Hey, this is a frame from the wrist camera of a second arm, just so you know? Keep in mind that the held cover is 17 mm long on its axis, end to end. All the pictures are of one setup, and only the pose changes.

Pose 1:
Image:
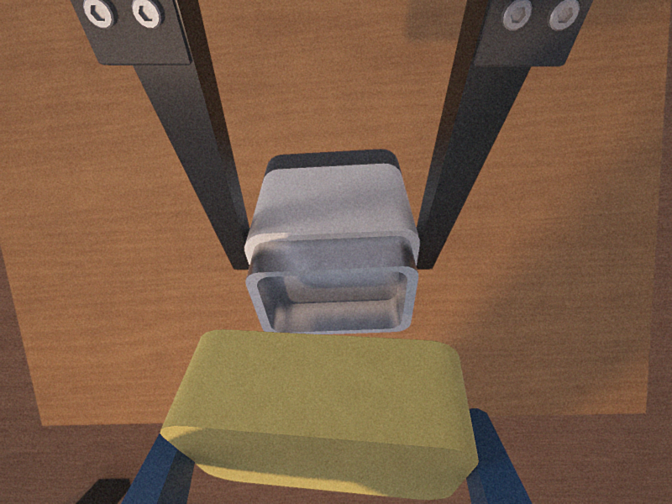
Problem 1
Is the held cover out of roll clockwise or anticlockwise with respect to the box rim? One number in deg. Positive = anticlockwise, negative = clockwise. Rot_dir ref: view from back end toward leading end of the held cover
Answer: -0.4
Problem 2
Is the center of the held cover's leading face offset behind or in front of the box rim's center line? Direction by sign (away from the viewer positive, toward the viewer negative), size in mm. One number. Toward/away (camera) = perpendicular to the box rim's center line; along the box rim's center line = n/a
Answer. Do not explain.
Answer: -9
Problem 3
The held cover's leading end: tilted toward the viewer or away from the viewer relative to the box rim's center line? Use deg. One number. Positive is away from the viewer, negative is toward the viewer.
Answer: -0.4
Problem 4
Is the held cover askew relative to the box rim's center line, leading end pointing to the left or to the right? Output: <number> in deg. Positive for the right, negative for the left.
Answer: +5.5
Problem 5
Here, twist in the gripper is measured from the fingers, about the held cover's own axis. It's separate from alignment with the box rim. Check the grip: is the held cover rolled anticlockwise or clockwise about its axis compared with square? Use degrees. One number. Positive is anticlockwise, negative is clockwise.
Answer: -2.9

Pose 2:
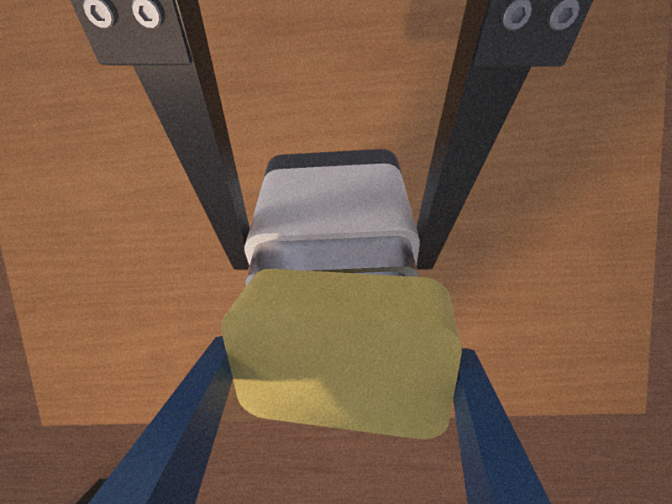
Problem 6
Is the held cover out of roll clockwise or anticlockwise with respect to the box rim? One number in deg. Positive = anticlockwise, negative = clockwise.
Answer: 0.0
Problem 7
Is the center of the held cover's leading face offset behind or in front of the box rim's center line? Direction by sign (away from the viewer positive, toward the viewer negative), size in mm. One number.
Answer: -2
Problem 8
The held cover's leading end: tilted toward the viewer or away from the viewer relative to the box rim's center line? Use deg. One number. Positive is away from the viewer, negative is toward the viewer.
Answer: +16.5
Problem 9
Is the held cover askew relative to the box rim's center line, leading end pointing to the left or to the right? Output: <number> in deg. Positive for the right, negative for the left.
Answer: +9.5
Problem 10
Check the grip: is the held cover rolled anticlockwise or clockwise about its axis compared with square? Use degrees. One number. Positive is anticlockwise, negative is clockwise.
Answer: +0.1

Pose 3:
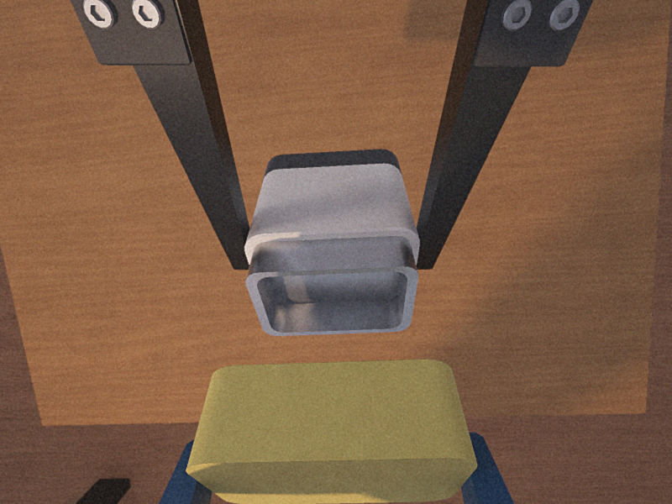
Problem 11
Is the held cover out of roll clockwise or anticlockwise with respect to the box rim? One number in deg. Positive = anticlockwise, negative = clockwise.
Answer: 0.0
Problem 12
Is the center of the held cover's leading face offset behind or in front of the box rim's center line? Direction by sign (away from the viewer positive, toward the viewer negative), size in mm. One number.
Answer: 0
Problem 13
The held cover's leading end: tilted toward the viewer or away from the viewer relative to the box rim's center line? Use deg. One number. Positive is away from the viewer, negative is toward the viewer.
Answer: 0.0
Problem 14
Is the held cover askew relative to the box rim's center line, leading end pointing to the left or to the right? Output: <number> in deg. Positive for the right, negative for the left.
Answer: 0.0
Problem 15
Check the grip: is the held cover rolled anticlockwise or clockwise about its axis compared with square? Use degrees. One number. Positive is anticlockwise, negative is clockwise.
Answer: 0.0

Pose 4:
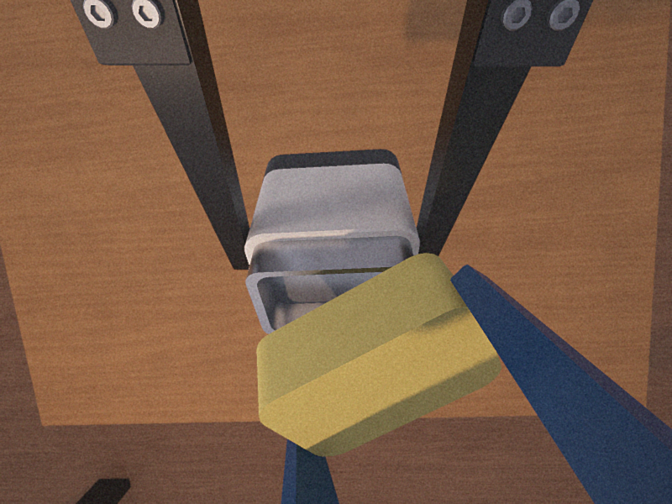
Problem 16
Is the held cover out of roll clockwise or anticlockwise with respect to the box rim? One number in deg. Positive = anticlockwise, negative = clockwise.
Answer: +23.7
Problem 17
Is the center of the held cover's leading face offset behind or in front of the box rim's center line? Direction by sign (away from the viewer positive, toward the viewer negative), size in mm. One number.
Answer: -2
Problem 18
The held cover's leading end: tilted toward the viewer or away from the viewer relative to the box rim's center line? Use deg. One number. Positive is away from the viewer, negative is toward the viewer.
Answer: +6.7
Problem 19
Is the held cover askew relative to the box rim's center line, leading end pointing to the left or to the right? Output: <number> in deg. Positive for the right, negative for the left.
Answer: -12.4
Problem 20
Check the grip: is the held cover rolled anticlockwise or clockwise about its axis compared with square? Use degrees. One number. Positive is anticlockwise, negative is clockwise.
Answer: -25.0

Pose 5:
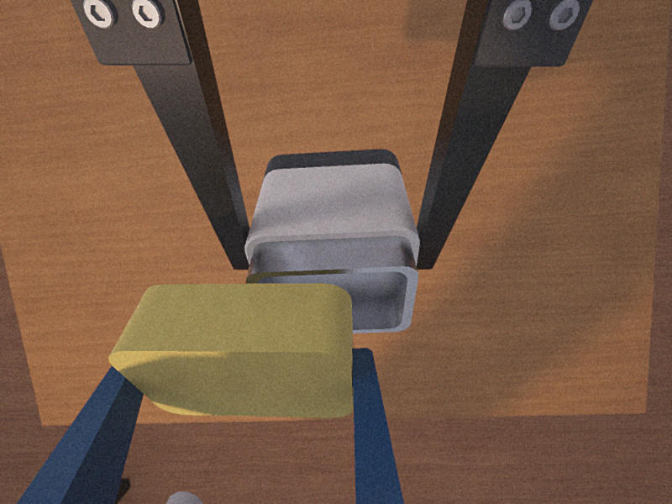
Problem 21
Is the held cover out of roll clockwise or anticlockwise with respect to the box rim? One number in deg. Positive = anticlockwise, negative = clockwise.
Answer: -0.3
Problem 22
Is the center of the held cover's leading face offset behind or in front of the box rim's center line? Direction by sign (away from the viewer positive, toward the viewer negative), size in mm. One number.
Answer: 0
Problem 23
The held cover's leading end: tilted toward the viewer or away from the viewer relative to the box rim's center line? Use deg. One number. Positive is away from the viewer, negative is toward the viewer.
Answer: -1.3
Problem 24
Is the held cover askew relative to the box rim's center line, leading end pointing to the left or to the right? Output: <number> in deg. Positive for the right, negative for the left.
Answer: +2.2
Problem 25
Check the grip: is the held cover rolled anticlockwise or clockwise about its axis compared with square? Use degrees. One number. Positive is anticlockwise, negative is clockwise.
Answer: -0.2

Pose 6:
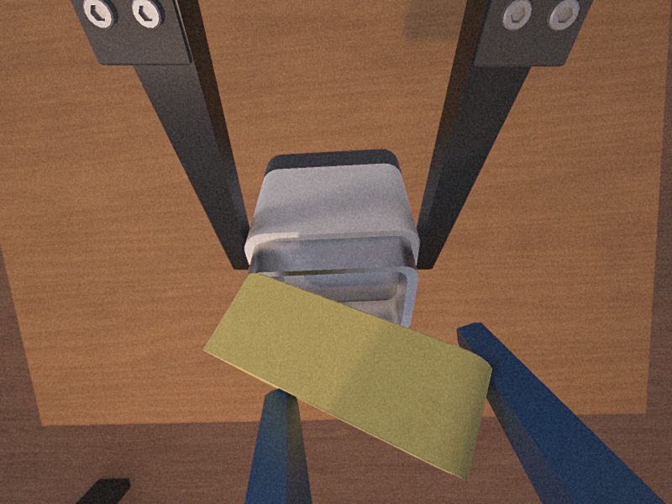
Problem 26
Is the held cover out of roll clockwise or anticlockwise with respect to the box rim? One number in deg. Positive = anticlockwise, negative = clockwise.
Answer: +2.1
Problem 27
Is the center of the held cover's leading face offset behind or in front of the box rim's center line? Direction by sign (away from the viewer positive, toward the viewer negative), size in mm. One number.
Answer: -13
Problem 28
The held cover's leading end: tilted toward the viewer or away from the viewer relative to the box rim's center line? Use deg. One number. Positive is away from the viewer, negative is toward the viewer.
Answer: -18.4
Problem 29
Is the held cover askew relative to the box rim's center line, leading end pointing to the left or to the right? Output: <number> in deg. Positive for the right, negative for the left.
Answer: +25.0
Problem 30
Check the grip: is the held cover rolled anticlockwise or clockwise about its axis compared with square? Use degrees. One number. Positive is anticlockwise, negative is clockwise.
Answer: -4.0

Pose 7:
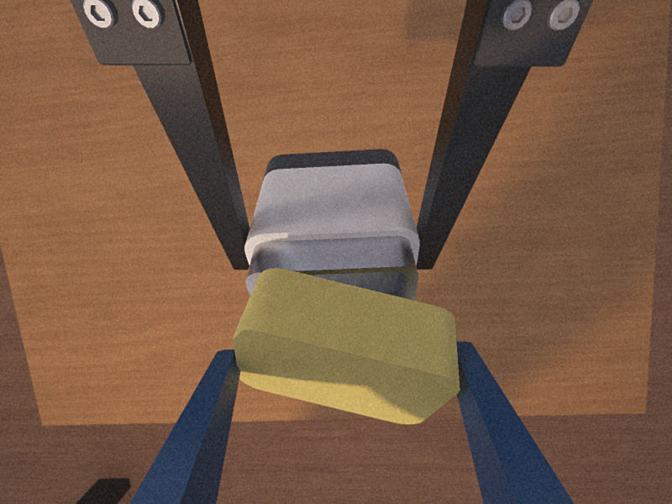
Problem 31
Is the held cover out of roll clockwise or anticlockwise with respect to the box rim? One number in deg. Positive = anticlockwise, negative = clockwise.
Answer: -12.8
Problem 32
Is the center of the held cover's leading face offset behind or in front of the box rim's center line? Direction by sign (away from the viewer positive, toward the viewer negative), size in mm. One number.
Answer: 0
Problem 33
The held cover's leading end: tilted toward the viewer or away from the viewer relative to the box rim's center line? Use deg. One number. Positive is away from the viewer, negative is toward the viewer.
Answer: -2.8
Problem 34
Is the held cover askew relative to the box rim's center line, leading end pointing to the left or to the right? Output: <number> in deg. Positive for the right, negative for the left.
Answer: +10.5
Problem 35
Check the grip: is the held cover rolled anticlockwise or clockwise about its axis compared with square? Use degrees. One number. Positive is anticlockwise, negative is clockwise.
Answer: -12.6

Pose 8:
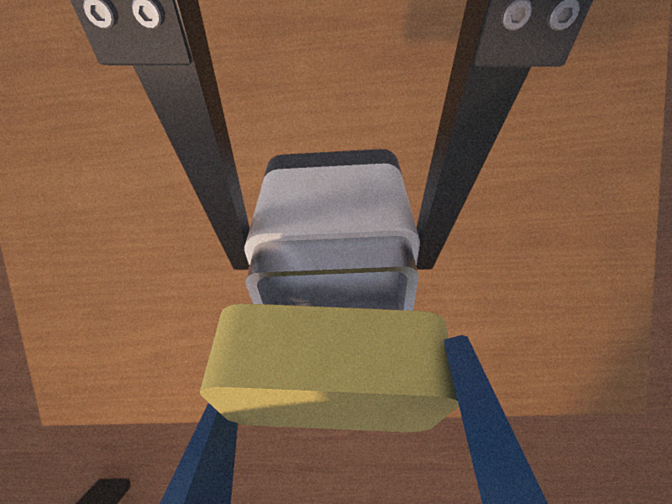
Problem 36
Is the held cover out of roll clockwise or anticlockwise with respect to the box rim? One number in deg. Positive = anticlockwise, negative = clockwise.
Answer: -4.7
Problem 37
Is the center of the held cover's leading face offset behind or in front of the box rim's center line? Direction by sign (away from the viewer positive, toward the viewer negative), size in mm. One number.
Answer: -4
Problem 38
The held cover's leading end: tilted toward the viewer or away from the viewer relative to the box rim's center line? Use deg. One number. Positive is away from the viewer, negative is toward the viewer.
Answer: -8.4
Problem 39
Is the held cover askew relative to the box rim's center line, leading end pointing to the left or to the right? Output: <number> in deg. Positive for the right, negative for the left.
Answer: +2.3
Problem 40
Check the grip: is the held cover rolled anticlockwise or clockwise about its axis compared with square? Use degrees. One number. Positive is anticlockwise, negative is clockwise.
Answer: -29.1
